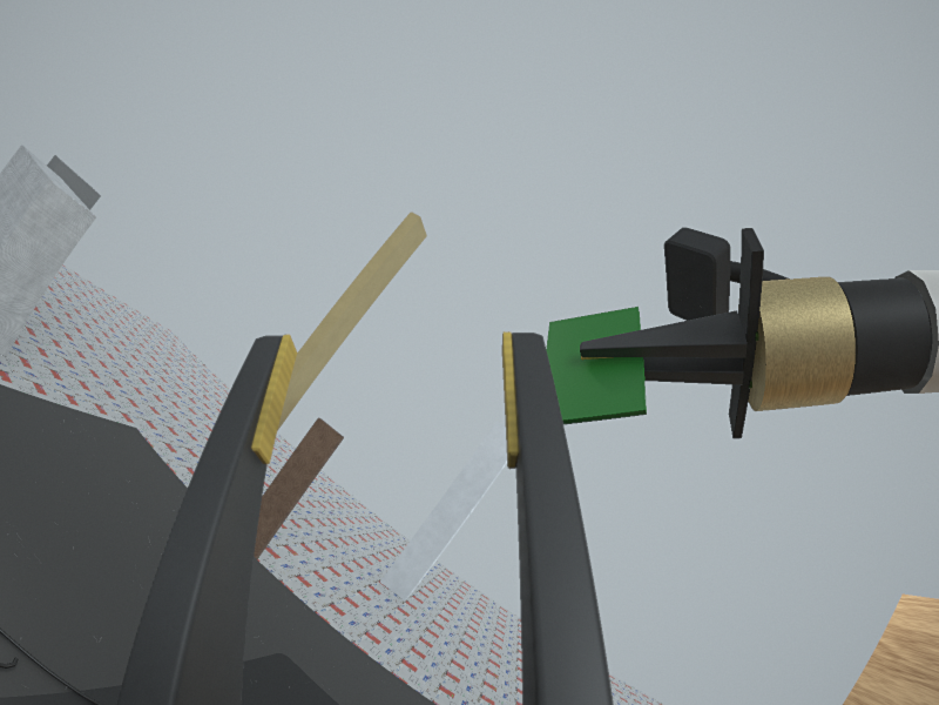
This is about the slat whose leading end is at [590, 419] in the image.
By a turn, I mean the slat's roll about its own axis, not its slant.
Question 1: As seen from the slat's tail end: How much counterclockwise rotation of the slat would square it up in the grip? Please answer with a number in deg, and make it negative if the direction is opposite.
5.8
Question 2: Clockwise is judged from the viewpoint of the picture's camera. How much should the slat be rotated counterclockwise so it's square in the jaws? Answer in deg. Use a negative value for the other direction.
-5.8
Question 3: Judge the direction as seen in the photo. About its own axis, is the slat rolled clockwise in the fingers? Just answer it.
No
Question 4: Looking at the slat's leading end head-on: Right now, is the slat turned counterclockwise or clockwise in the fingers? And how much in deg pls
Counterclockwise, 5.8 degrees
